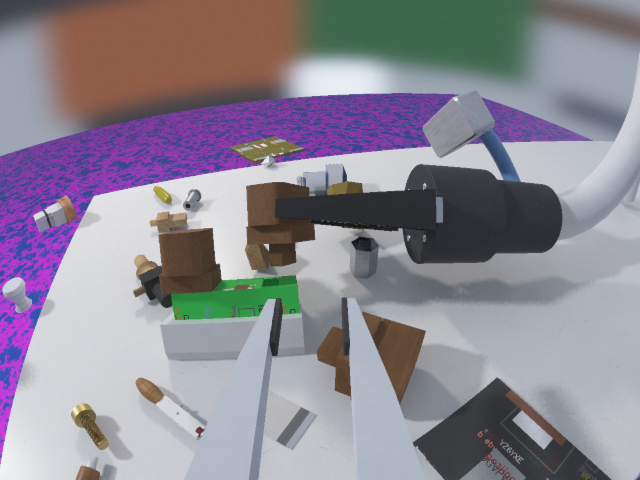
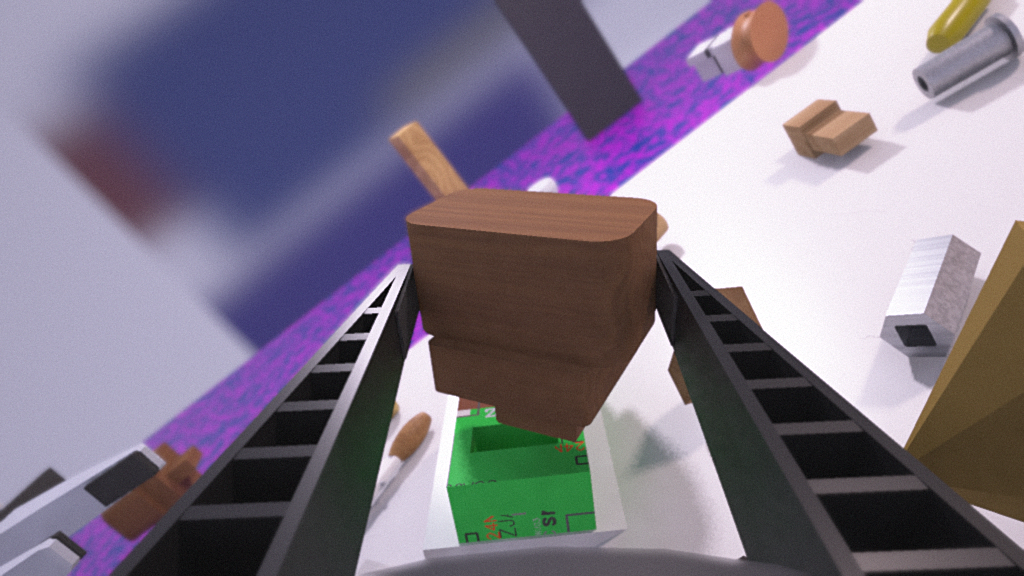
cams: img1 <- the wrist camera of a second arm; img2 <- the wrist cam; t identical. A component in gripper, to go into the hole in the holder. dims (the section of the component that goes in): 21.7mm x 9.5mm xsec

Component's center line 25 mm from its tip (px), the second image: [537, 333]
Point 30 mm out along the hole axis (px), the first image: [267, 238]

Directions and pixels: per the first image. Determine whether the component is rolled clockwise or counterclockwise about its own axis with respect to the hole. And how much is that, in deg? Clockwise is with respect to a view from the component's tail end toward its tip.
28° clockwise

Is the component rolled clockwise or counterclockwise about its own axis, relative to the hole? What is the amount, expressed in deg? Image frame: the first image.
28° clockwise
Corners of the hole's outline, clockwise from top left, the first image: [263, 279], [279, 278], [278, 285], [261, 286]

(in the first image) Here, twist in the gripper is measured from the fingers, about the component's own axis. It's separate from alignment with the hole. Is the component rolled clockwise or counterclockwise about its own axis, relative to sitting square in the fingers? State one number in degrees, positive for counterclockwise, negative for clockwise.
-27
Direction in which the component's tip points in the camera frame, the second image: [0.08, 0.91, 0.41]

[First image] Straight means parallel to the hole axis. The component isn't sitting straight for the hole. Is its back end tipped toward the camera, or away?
Away

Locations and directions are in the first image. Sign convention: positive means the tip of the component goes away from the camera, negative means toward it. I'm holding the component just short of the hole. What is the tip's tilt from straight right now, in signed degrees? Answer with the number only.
-3

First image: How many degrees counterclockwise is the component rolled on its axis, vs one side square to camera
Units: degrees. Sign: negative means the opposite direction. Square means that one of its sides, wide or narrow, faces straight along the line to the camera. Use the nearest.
-28
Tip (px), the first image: [283, 264]

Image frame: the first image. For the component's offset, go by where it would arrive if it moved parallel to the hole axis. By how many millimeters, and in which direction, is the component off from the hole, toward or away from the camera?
8.4 mm away from the camera

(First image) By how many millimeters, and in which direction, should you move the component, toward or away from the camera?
8.4 mm toward the camera
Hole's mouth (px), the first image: [270, 282]
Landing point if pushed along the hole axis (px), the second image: [548, 454]
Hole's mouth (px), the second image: [514, 434]
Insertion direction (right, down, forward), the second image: [0.14, 0.91, 0.40]
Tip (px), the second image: [543, 421]
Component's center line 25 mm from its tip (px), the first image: [281, 229]
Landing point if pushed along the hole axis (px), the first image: [284, 278]
